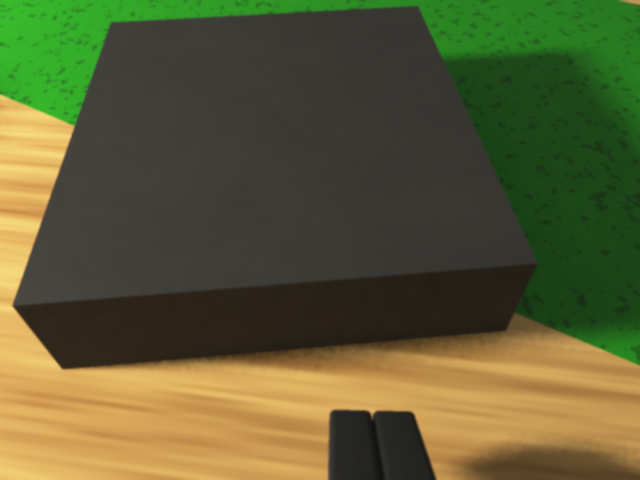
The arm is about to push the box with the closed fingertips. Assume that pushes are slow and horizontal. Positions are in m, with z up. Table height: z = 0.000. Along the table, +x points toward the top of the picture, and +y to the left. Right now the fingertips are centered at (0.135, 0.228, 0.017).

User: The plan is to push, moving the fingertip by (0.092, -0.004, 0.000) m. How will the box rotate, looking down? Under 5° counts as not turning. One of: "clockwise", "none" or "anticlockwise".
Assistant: anticlockwise
